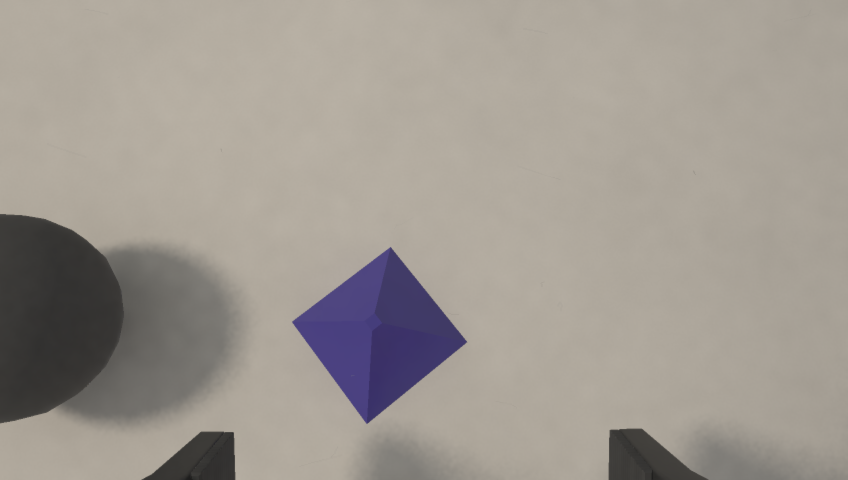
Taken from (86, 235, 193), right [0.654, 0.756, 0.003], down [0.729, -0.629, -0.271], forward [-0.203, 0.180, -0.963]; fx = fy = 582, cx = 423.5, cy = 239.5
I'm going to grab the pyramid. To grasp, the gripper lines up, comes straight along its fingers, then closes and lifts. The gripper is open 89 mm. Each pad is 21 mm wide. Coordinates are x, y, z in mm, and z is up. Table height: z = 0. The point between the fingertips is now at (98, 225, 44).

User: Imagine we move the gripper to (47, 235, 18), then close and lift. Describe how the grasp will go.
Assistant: It slips out of the fingers as they lift.

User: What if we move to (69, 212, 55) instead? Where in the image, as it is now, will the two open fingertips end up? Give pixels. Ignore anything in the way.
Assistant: (98, 415) and (490, 413)

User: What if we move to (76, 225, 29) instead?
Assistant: (203, 399) and (531, 397)

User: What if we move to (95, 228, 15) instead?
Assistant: (269, 445) and (577, 443)
